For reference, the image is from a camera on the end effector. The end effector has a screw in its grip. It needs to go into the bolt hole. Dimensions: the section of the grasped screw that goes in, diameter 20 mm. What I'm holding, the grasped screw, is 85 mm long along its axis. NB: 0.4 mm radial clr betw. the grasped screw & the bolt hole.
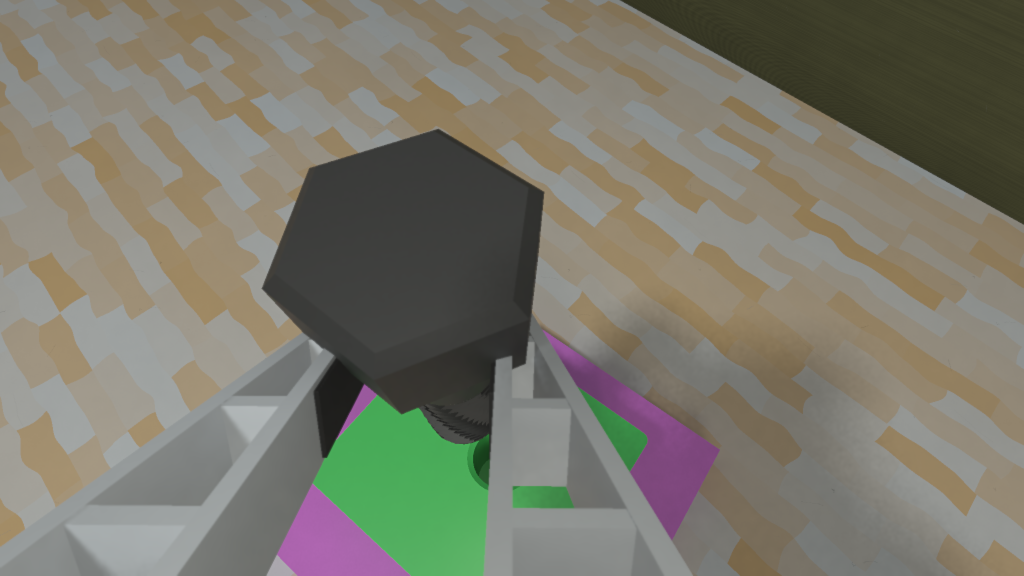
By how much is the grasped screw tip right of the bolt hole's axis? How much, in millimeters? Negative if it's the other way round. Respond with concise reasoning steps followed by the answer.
Tip at (464, 407), bolt hole at (500, 456)
Gap along the axis ≈ 61.9 mm
Pushed straight in, it lands at (476, 456)
Its miss has a component of 24.5 px left
Scale that way ≈ 2.71 px/mm
Offset = 24.5 / 2.71 = 9.0 mm
Answer: -9.0
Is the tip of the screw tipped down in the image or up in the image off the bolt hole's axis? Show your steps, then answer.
Tip at (464, 407)
50 mm back along its center line: (442, 338)
If it were straight, that would be at (445, 326)
The difference has a component of 11.4 px down in the image
At about 5.07 px/mm, that's 11.4 / 5.07 = 2.2 mm
Its back end leans asin(2.2 / 50) = 3° that way, so its tip points up in the image
Answer: Up
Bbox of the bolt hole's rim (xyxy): [472, 428, 528, 486]
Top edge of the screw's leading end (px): (466, 374)
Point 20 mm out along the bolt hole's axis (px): (500, 444)
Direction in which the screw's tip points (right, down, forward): [0.00, 0.47, 0.88]
